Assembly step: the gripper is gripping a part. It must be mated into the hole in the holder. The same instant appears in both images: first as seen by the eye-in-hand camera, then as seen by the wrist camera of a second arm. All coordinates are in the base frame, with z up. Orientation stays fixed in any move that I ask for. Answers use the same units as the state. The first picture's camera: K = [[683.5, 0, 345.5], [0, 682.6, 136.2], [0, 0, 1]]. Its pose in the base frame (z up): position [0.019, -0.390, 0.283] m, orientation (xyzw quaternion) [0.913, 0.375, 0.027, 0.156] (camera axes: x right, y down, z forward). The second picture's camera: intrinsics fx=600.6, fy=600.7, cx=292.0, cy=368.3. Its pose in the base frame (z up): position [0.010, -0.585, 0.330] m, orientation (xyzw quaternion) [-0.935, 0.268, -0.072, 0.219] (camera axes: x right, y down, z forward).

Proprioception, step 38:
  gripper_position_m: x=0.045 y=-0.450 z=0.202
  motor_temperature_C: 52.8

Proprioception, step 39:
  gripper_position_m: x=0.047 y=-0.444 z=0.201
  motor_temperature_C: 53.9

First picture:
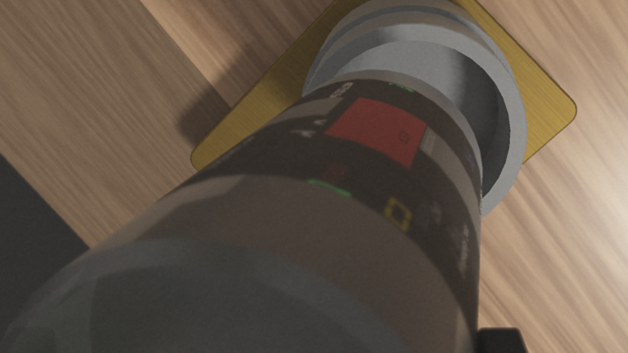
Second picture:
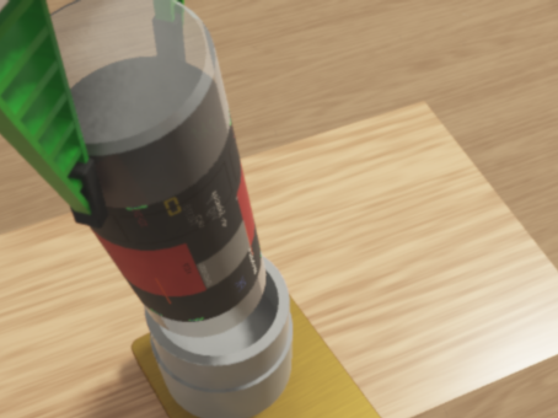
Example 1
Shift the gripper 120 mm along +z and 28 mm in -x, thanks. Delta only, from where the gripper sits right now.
x=-0.028 y=0.000 z=0.120
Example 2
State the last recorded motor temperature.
53.9 C
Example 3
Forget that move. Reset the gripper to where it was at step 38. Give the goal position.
x=0.045 y=-0.450 z=0.202
